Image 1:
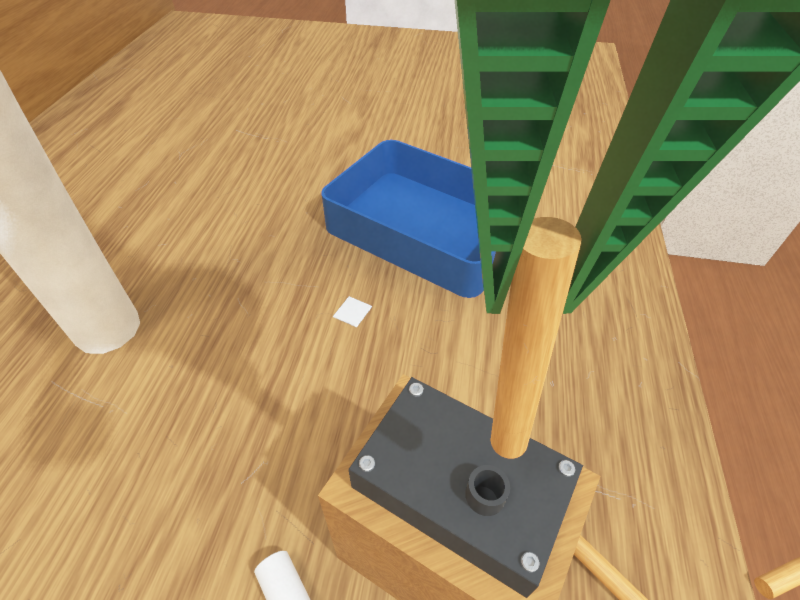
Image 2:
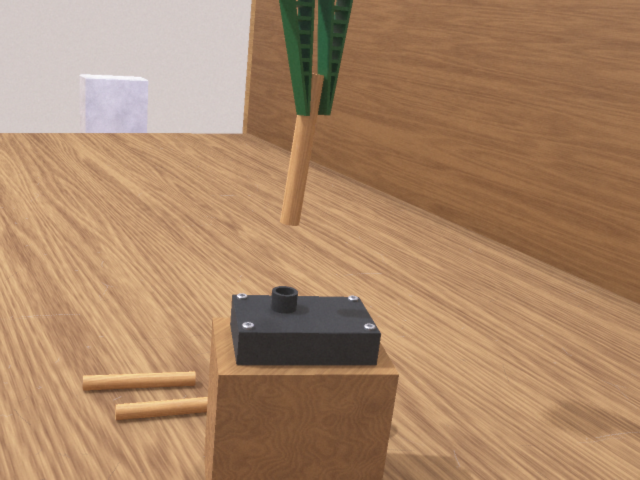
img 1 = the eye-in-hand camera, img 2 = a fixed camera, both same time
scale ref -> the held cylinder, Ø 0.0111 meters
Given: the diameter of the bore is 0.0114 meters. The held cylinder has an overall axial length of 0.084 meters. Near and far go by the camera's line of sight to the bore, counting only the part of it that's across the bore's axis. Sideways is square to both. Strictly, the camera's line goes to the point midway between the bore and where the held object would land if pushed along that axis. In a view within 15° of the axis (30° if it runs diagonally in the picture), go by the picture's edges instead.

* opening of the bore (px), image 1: [489, 484]
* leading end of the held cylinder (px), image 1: [508, 441]
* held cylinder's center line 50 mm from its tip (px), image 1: [527, 347]
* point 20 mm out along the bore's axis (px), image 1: [498, 463]
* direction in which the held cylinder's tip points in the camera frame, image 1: [0.09, 0.65, 0.76]
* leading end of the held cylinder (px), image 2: [289, 223]
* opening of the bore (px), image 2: [285, 291]
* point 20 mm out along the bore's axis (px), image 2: [288, 259]
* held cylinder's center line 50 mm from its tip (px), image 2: [303, 136]
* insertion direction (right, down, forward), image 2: [-0.10, 0.94, 0.31]
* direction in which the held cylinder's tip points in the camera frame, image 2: [-0.17, 0.96, 0.24]
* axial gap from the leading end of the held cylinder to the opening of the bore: 41 mm
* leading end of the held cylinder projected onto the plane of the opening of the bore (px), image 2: [283, 289]
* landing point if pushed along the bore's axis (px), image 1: [489, 490]
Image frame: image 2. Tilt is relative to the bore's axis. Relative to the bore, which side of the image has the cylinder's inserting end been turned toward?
Left
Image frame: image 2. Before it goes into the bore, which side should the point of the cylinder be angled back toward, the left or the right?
It should be angled back toward the right.
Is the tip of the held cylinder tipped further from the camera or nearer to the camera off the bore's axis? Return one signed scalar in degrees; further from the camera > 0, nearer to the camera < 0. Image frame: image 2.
-4
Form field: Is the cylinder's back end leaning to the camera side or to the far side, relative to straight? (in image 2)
The back end leans 4° to the far side.
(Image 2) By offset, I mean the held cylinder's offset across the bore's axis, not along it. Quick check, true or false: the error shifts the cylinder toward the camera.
False
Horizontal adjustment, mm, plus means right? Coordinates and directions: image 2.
1 mm
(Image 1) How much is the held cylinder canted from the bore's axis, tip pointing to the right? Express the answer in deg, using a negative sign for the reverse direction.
5
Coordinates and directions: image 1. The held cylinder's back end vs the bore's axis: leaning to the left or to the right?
left
